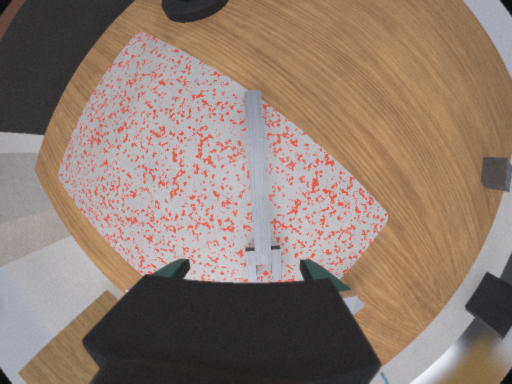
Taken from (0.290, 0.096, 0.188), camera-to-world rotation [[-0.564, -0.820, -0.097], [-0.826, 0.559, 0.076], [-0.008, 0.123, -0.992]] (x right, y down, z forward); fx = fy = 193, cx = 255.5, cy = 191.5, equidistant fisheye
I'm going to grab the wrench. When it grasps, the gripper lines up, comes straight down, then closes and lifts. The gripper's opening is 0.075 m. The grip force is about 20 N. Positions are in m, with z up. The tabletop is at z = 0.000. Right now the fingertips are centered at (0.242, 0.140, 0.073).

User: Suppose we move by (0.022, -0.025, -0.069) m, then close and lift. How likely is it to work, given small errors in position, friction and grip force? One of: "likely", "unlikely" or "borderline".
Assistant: likely

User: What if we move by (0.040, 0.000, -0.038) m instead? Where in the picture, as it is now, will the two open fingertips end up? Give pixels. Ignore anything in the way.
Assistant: (176, 205) and (264, 205)

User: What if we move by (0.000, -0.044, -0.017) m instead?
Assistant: (242, 223) and (342, 220)

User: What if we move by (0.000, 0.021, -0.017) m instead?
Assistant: (178, 264) and (272, 267)

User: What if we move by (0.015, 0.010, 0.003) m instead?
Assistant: (166, 254) and (276, 257)
